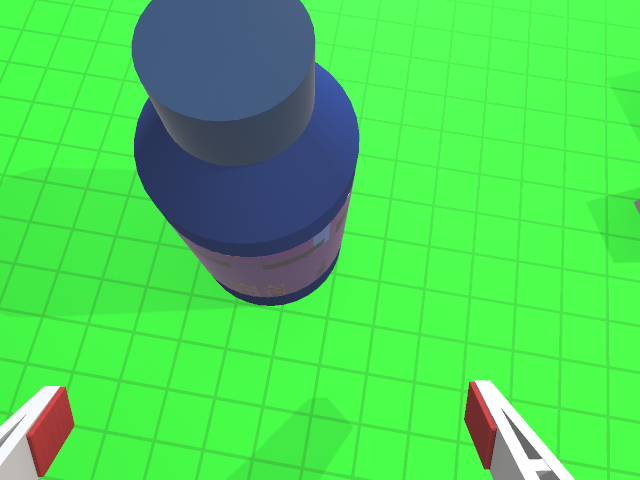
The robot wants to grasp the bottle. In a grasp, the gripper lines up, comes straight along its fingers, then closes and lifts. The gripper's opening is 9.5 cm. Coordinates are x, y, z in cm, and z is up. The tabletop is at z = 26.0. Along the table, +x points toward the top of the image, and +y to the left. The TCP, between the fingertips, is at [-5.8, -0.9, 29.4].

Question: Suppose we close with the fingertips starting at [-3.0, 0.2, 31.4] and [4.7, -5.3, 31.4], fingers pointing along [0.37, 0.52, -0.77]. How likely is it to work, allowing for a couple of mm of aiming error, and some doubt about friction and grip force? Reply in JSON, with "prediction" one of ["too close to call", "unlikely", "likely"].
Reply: {"prediction": "too close to call"}
